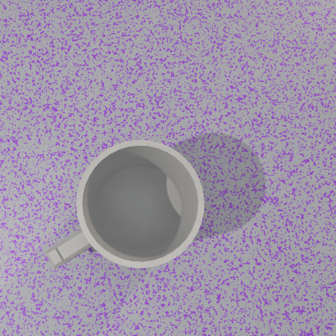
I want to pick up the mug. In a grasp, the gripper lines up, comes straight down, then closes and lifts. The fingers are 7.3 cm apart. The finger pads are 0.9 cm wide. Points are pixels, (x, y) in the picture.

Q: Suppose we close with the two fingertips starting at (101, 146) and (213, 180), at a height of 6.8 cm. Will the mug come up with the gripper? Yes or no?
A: No
